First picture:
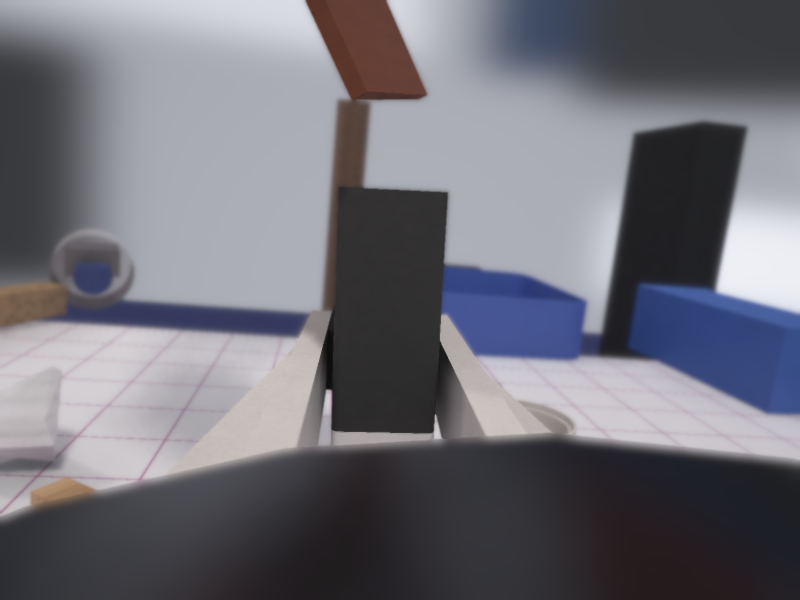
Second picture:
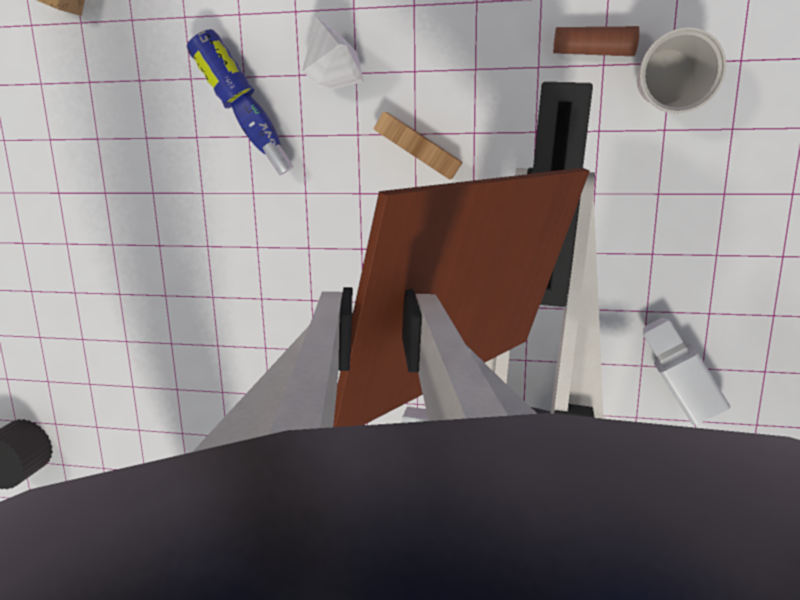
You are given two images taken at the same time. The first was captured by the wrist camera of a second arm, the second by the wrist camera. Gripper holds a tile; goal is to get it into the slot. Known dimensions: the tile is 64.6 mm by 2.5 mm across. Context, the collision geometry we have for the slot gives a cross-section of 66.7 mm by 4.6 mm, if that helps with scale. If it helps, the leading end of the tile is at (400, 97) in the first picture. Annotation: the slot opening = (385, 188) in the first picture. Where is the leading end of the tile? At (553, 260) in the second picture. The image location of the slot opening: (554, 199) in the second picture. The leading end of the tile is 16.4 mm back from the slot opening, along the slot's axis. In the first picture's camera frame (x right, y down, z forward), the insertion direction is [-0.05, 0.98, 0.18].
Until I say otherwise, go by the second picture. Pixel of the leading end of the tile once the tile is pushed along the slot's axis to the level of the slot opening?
(552, 251)

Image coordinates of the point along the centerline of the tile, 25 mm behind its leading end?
(515, 273)

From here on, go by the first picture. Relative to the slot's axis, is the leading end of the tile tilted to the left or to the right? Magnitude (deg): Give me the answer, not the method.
28° right

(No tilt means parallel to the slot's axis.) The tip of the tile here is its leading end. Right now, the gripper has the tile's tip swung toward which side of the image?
Right

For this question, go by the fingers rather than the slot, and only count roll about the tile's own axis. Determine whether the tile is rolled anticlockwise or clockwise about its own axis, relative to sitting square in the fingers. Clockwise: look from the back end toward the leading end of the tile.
clockwise

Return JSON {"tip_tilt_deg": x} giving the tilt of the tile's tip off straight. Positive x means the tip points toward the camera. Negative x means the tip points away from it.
{"tip_tilt_deg": -3}

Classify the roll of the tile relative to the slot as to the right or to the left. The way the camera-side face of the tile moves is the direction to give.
left

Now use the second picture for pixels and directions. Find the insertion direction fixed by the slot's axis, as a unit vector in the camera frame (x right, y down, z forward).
[0.22, -0.26, 0.94]

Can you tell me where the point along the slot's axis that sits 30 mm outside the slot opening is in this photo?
(556, 209)

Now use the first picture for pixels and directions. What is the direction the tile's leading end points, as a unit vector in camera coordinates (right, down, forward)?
[0.42, 0.88, 0.22]

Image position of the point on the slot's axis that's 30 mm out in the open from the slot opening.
(391, 42)

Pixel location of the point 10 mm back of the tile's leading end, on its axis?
(376, 44)

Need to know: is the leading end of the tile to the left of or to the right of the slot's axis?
right

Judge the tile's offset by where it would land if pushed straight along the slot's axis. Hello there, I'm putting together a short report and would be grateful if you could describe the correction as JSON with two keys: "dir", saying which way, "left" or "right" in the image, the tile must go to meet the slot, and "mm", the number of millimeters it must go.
{"dir": "left", "mm": 2}

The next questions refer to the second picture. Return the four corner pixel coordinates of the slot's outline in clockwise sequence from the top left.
(558, 101), (572, 101), (550, 289), (538, 288)

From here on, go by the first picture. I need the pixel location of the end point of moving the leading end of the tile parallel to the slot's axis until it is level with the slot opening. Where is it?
(396, 189)

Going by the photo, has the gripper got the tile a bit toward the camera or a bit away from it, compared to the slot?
A bit toward the camera, 19 mm.

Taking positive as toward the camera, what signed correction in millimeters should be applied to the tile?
-19 mm
